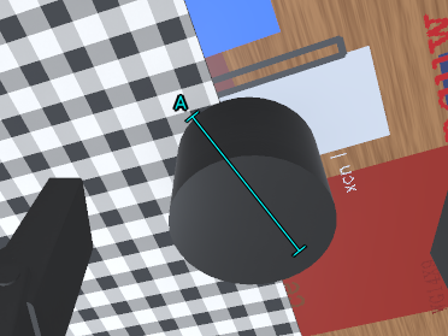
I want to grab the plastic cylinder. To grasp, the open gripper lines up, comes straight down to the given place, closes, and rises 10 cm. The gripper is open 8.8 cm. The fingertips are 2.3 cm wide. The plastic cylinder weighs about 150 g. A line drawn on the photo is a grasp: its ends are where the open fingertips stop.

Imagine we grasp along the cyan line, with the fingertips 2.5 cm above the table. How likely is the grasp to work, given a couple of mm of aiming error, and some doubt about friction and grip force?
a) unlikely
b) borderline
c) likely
c
